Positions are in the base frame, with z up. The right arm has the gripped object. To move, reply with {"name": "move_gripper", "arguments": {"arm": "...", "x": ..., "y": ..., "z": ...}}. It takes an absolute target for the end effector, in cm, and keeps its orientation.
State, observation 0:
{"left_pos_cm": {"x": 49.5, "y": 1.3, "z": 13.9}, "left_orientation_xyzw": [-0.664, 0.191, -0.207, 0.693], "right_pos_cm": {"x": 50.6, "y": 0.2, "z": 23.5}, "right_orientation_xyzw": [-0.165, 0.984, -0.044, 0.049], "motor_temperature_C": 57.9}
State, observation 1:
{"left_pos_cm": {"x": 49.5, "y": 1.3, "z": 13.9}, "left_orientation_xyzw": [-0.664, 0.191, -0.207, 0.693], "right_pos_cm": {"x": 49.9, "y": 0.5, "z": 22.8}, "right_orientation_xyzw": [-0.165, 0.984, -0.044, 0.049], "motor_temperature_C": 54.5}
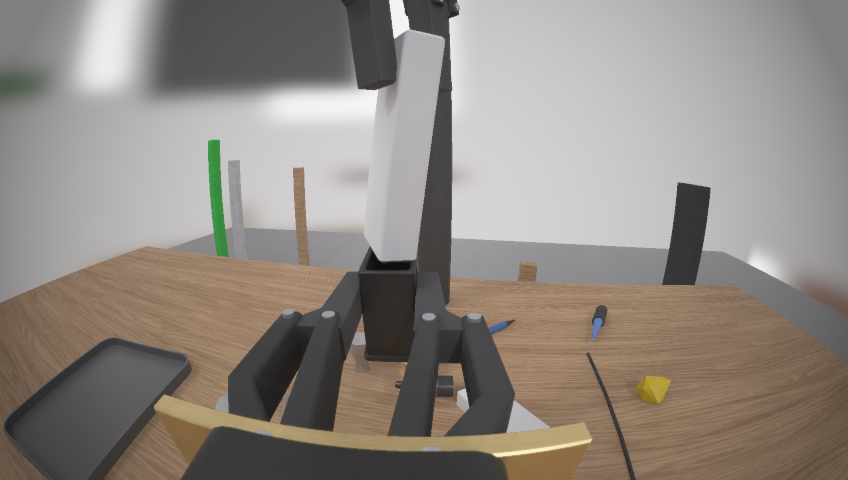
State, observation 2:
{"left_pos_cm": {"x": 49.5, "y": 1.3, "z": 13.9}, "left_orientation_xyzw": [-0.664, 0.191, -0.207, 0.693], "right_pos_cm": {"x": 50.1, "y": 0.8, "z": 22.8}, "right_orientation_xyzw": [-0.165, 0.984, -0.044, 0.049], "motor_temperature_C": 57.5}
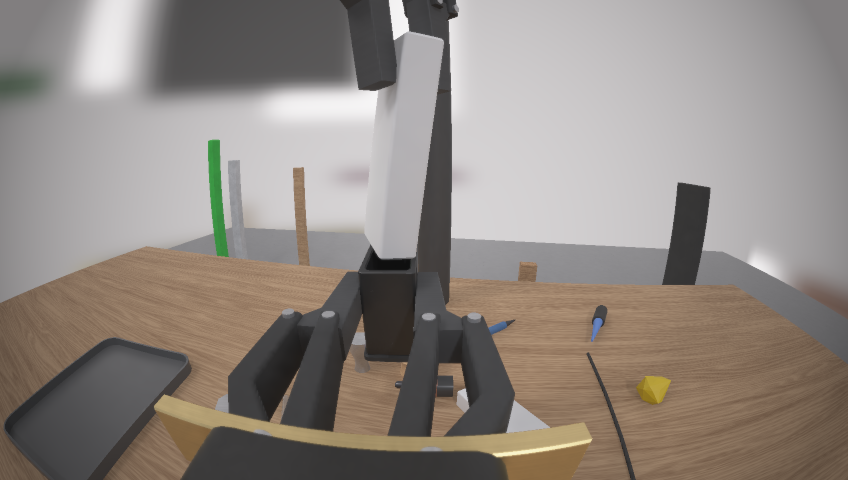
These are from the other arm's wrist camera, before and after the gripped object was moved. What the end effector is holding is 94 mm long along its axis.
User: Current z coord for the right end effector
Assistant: 22.8 cm

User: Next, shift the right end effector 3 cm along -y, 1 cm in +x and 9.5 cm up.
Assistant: {"name": "move_gripper", "arguments": {"arm": "right", "x": 51.1, "y": -2.2, "z": 32.3}}

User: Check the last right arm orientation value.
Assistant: [-0.165, 0.984, -0.044, 0.049]
